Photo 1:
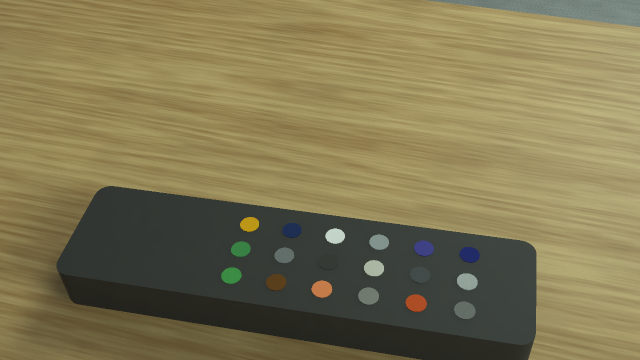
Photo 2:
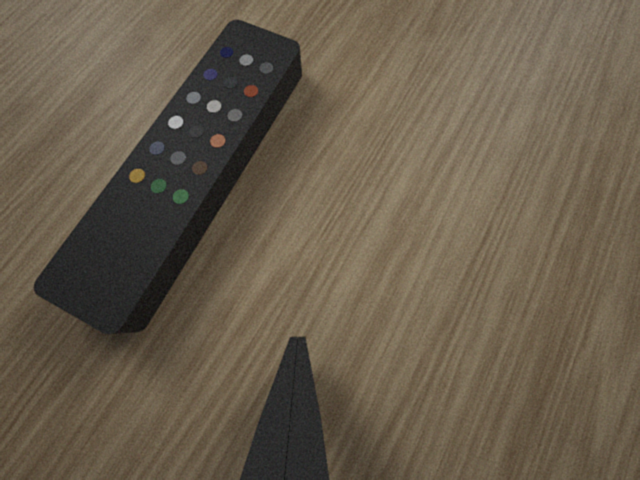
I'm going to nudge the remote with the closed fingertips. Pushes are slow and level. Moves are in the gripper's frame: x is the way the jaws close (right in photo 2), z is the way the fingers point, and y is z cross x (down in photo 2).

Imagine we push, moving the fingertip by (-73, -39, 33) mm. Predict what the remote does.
It slides, and turns clockwise by about 15° (seen from above).
